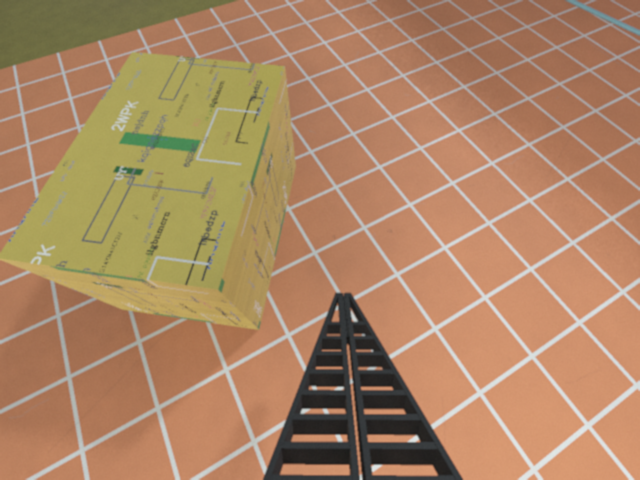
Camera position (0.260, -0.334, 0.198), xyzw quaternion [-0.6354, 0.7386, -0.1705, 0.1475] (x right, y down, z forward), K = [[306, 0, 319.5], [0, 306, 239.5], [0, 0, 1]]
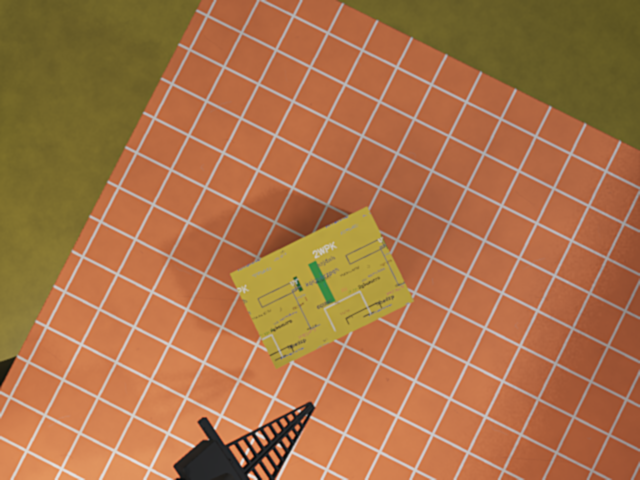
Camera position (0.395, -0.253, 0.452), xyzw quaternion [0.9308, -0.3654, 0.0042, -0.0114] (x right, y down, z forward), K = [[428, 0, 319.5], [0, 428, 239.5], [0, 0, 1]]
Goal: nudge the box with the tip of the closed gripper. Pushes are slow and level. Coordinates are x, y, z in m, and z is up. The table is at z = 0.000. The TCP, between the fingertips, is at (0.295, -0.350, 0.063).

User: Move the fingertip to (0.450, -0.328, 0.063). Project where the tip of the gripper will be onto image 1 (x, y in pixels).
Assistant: (268, 75)

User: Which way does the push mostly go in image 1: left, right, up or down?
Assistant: up

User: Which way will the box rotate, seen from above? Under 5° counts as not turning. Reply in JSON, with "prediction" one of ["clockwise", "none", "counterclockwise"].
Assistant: {"prediction": "counterclockwise"}
